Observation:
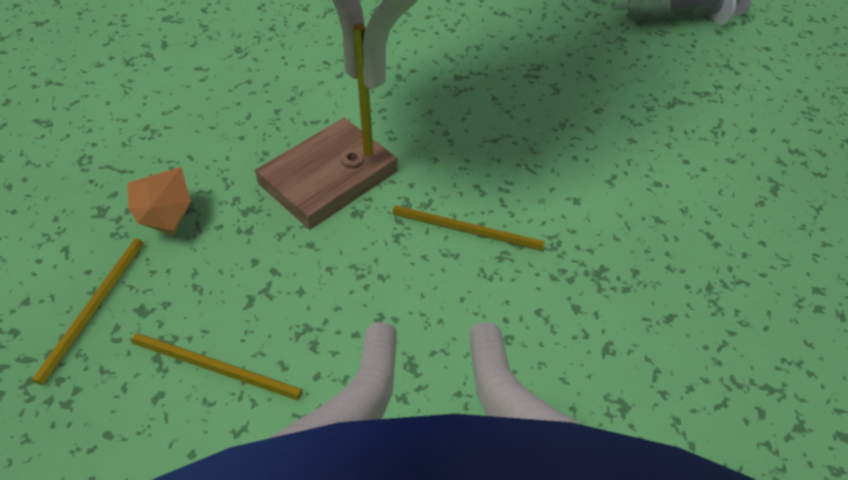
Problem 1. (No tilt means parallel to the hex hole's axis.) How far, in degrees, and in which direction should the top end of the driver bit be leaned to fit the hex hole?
2° to the right
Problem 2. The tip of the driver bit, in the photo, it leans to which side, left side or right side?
right
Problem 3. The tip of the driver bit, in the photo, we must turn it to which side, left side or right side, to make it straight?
left
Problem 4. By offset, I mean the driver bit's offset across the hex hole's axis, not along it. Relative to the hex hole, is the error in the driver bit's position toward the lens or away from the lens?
Toward the lens
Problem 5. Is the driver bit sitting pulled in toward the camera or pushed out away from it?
Pulled in toward the camera, 1 mm.
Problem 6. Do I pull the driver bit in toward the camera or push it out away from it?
Push it out away from the camera, 1 mm.
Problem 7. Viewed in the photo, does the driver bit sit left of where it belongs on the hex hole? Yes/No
No
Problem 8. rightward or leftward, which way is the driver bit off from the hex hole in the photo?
rightward
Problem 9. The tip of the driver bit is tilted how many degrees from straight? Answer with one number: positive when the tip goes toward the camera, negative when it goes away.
-2°
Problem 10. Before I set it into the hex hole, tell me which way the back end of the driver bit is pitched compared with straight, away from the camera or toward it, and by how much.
Toward the camera by 2°
